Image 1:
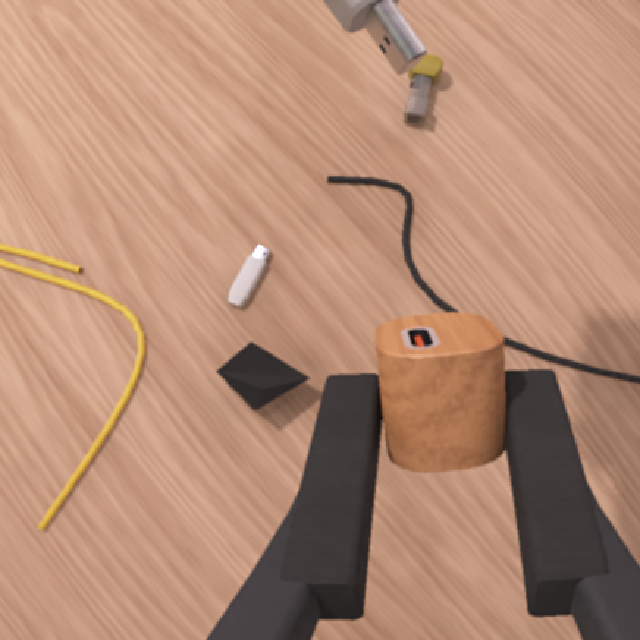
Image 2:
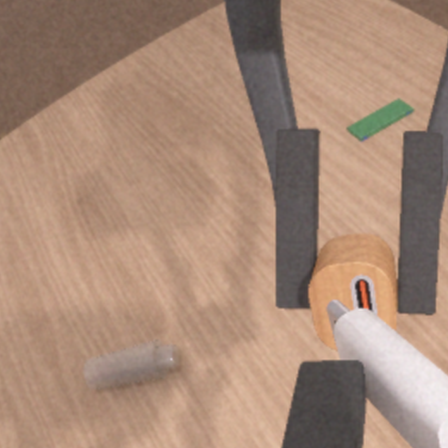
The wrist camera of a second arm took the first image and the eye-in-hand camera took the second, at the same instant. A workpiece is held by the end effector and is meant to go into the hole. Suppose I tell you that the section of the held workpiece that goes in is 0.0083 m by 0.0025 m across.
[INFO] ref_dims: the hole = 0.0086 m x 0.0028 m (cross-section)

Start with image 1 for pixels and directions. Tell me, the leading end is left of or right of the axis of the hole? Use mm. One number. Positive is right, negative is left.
1.6

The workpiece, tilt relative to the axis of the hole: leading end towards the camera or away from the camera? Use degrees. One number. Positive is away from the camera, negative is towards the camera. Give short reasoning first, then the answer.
If it were straight, the workpiece would be seen about 99° from end-on
It's seen about 95° from end-on
Its tail end leans 99 - 95 = 4° towards the camera, so its leading end points away from the camera
=> 4

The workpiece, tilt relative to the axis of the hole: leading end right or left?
right

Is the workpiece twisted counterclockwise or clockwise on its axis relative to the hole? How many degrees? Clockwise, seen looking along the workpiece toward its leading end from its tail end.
4 degrees counterclockwise

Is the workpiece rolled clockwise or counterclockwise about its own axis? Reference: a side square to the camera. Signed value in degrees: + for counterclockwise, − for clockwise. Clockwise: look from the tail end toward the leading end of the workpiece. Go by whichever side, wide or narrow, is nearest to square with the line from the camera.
15

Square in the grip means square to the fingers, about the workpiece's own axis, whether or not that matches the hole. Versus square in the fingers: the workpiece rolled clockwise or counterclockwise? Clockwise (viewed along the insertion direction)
counterclockwise

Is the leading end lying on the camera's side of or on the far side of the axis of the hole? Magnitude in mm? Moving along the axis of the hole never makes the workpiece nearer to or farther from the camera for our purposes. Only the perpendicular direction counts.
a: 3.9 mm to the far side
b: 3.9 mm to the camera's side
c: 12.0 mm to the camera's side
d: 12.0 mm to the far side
c

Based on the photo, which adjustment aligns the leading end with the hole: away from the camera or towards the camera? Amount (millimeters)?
12.0 mm away
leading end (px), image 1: (412, 64)
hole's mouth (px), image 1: (419, 337)
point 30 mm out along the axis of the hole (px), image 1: (401, 106)
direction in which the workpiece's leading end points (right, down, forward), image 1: [0.54, 0.75, 0.39]
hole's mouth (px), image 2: (364, 298)
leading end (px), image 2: (338, 324)
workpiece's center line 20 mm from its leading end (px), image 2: (400, 384)
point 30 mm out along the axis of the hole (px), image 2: (353, 381)
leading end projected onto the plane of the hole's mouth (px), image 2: (353, 241)
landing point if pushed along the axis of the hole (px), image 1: (435, 366)

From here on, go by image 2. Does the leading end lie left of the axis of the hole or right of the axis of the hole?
left

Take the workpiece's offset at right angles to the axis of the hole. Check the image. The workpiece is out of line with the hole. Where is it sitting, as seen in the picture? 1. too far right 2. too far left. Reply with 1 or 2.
2
